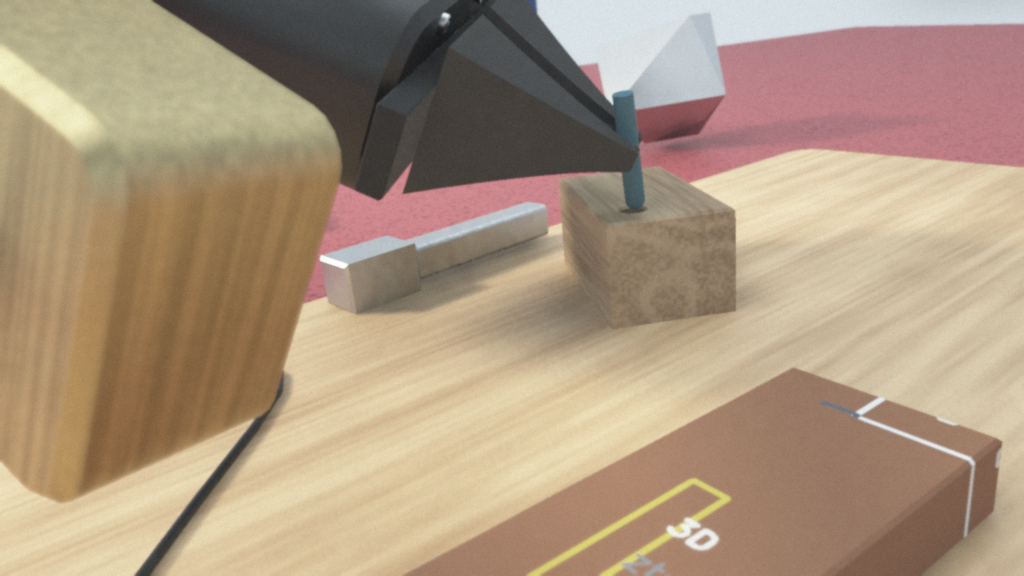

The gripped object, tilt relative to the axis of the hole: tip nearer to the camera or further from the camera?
further

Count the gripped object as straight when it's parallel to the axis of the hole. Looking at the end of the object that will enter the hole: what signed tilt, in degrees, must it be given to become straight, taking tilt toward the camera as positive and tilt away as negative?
9.9°

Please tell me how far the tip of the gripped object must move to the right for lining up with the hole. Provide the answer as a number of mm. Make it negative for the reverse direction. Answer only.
-1

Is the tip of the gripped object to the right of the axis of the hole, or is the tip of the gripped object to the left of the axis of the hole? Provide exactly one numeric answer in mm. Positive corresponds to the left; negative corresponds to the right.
-1

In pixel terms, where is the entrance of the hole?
[632, 209]

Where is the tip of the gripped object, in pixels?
[636, 208]

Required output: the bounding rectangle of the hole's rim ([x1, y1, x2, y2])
[619, 206, 645, 212]

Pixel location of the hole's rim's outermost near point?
[632, 212]

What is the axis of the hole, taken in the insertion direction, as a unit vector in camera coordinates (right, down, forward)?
[0.09, 0.94, 0.33]

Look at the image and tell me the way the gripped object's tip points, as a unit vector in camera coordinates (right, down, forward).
[0.18, 0.86, 0.47]

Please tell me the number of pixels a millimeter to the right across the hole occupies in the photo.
4.0

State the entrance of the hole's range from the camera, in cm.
20.5 cm

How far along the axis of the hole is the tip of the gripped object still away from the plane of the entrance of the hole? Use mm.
0 mm

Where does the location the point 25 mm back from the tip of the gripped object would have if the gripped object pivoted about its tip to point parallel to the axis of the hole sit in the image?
[631, 108]

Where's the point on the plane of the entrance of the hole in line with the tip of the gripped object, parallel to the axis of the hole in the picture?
[636, 209]
